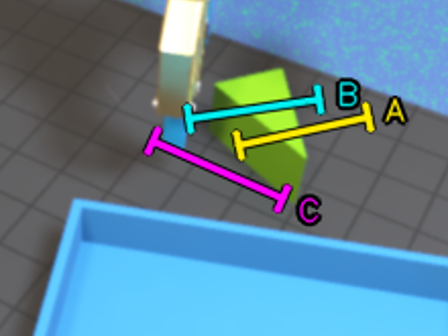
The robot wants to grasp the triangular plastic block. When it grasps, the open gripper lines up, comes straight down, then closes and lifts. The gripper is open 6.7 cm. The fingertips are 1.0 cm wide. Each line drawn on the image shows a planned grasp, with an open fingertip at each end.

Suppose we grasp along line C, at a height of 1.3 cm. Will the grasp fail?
Yes
